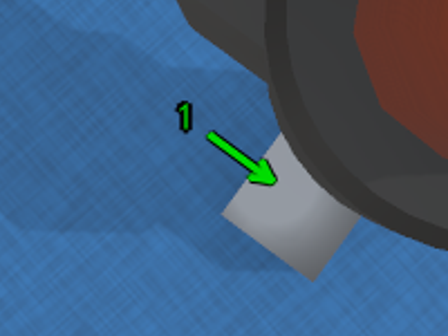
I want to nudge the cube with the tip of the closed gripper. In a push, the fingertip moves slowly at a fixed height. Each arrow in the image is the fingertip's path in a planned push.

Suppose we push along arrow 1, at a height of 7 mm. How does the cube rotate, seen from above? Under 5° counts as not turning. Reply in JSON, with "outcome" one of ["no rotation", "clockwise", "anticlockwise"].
{"outcome": "no rotation"}
